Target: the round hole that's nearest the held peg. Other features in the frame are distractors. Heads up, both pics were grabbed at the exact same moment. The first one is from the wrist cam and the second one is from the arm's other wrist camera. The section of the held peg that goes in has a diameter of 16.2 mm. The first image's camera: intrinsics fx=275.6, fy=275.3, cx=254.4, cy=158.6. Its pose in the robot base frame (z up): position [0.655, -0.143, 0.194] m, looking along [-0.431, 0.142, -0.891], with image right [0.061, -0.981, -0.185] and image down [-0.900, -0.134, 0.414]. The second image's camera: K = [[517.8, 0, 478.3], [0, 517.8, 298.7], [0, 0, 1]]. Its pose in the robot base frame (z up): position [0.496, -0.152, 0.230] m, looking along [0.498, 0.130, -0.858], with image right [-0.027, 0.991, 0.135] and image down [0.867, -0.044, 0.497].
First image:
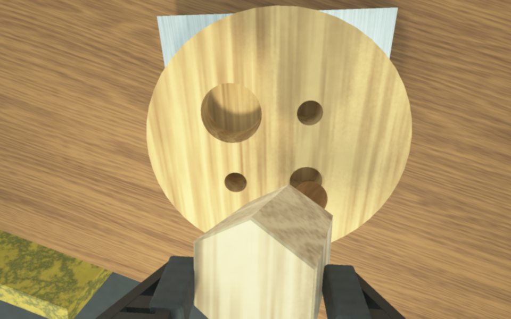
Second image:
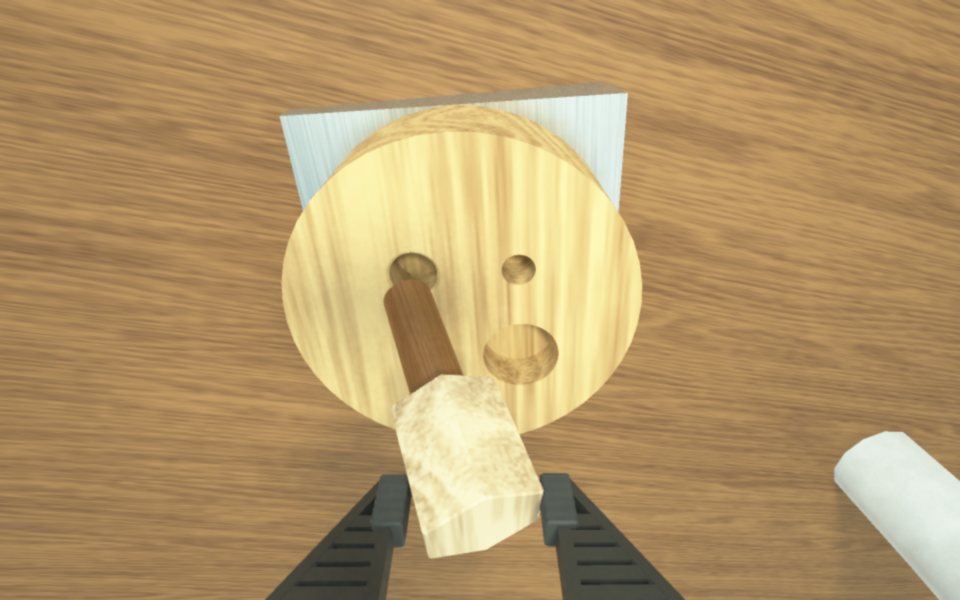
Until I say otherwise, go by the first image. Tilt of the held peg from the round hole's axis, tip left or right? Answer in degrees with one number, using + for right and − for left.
+13
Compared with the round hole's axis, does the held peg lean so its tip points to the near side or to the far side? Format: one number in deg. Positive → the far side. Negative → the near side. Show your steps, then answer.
Tip at (310,197)
50 mm back along its center line: (282,238)
If it were straight, that would be at (331,283)
The difference has a component of 41.8 px to the near side
At about 2.41 px/mm, that's 41.8 / 2.41 = 17.3 mm
Its rear end leans asin(17.3 / 50) = 20° that way, so its tip points to the far side
So: +20
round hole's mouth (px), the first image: (306,182)
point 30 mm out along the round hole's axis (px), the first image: (314,216)
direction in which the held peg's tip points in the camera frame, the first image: [0.36, -0.13, 0.92]
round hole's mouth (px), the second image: (413,275)
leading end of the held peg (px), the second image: (407,298)
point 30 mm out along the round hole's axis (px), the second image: (402,321)
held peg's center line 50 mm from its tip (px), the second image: (450,424)
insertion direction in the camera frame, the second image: [0.00, -0.51, 0.86]
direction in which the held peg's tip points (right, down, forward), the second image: [-0.32, -0.69, 0.65]
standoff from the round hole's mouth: 15.3 mm
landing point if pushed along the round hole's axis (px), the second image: (412,276)
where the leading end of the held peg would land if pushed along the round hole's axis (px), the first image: (306,182)
